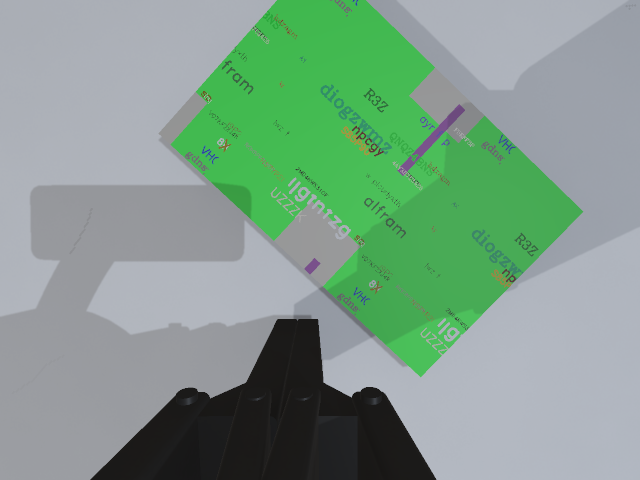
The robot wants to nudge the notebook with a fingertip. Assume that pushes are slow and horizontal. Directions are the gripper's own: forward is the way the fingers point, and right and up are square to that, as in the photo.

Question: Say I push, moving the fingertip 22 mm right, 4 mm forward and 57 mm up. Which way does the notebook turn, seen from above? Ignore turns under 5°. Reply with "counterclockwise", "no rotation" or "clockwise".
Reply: no rotation
